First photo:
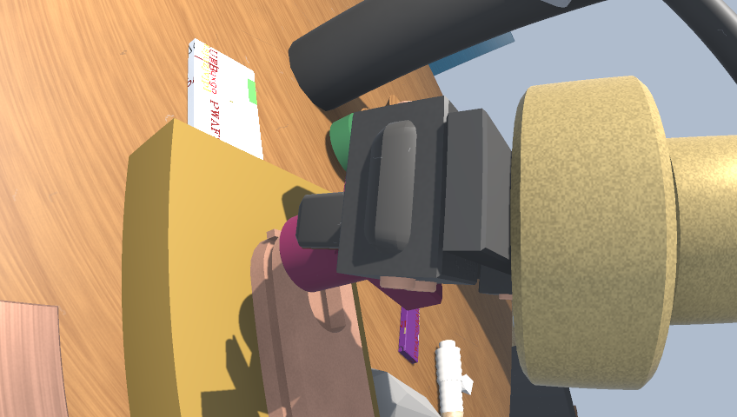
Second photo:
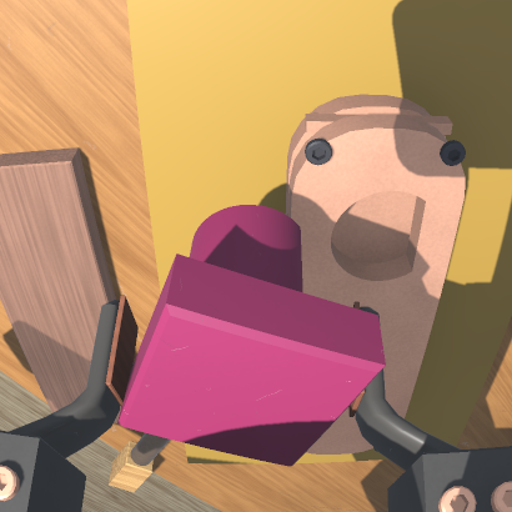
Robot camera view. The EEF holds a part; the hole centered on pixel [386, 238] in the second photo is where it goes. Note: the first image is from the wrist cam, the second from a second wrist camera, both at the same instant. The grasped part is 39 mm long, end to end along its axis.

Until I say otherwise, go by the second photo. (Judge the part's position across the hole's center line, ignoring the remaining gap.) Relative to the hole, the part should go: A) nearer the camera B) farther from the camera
B

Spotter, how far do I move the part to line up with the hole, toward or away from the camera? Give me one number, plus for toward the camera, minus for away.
-15.5 mm

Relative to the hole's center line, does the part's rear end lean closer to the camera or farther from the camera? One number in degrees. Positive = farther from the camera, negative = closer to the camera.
2

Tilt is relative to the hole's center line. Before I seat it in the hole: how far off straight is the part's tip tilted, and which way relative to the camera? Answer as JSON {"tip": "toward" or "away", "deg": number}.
{"tip": "toward", "deg": 2}

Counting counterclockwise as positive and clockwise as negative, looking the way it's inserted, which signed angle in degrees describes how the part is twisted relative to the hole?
-22°

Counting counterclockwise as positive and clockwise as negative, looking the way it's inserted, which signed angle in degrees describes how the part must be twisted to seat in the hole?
22°

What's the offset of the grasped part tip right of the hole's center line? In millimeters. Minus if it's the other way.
-30.7

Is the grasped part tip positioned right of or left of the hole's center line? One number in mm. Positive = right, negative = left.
-30.7

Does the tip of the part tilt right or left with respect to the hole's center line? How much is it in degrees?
right, 3°
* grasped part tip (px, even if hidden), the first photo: (304, 254)
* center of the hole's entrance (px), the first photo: (329, 298)
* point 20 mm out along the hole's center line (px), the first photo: (373, 287)
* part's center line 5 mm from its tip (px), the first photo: (316, 250)
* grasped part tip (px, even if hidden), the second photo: (250, 248)
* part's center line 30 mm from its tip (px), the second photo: (242, 360)
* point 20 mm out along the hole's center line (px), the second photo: (402, 293)
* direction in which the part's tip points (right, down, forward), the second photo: [0.05, -0.60, 0.80]
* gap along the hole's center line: 15.2 mm
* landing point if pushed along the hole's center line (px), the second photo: (250, 208)
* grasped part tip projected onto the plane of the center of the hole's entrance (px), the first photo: (269, 266)
